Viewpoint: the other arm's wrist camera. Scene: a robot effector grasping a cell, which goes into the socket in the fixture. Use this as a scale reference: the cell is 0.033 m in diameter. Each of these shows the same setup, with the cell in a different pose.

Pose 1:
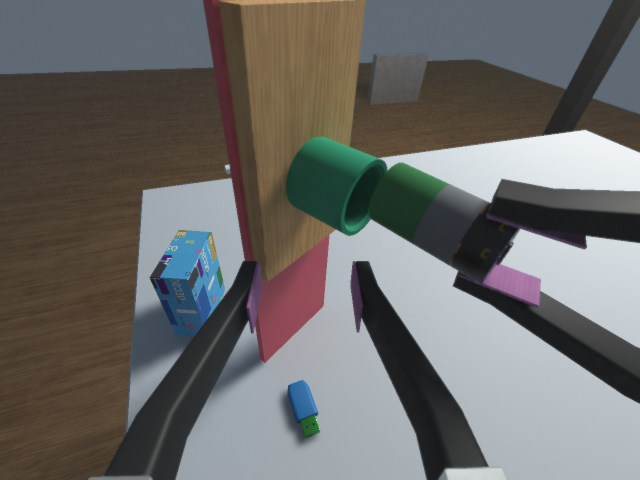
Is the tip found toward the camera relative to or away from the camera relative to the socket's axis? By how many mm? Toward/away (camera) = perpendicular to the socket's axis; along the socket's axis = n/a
Away, 2.0 mm
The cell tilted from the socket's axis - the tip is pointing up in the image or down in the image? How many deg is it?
Up, 4°
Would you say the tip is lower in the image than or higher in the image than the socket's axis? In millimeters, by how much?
Higher, 8.0 mm

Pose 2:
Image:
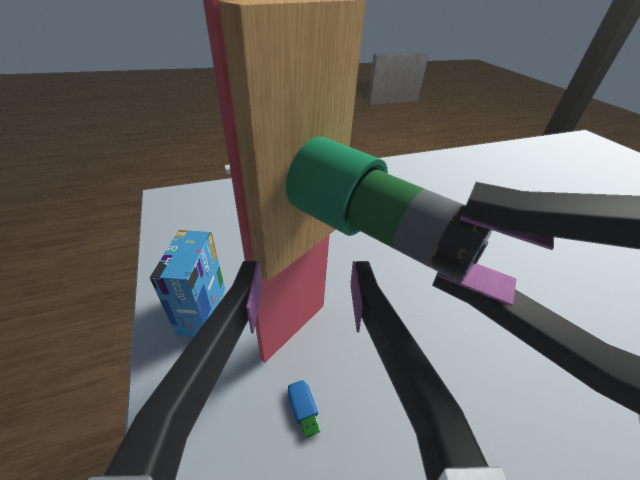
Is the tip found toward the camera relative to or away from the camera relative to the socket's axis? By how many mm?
0.0 mm
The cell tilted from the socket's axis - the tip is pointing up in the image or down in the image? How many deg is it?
0°
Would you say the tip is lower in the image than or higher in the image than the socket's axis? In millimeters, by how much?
0.0 mm

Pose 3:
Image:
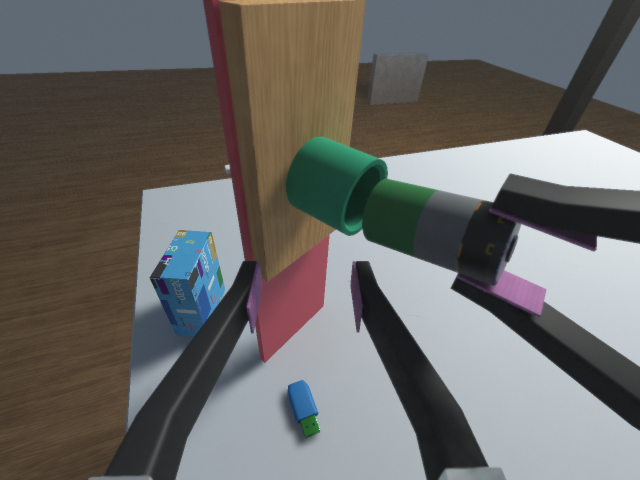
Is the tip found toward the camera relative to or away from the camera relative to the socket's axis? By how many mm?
Toward, 2.6 mm
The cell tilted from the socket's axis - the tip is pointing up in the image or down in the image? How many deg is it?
Down, 8°
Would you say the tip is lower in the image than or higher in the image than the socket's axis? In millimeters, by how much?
Lower, 2.4 mm
